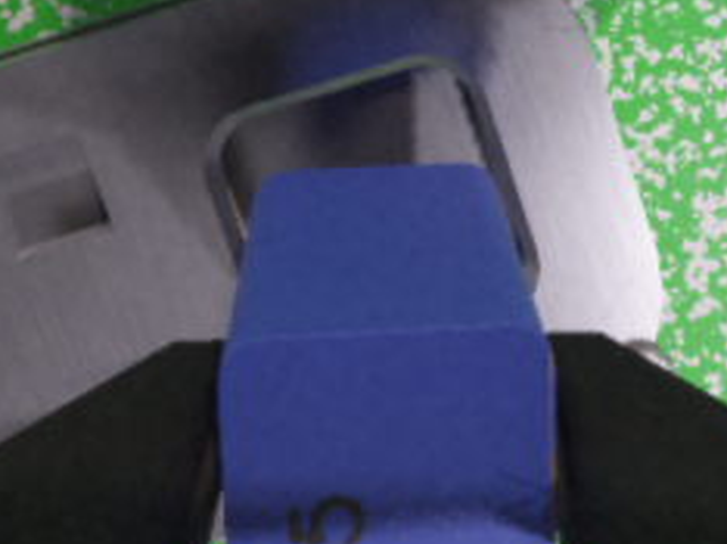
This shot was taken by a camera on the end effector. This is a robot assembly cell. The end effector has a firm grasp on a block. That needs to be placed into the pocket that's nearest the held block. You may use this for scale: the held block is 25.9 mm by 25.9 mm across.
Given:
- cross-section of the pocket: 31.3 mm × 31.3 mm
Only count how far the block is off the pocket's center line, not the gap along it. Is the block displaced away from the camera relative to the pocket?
Yes

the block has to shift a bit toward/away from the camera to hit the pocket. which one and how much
toward, 1.8 mm

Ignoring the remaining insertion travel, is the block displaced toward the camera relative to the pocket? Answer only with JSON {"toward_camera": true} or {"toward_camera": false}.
{"toward_camera": false}

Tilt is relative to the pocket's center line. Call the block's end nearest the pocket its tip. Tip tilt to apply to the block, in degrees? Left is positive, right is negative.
-4°

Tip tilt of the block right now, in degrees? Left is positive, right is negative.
+4°

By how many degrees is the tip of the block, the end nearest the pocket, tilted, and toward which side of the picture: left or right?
4° to the left

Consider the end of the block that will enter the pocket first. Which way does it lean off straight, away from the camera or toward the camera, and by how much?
Away from the camera, 2°

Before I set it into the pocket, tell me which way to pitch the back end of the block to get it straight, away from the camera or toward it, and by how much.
Away from the camera by 2°

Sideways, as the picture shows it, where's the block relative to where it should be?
Too far right

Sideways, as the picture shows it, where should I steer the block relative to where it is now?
Further left

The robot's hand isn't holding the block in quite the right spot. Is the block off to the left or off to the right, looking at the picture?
It's off to the right.

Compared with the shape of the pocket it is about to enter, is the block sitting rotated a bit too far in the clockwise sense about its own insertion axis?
Yes

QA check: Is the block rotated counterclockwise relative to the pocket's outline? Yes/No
No
